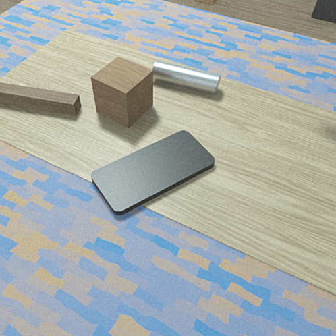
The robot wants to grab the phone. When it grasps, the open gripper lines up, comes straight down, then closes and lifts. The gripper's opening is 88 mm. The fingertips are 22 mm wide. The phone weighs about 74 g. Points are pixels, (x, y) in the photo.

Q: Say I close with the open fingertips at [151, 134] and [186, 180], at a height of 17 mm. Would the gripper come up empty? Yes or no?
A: Yes
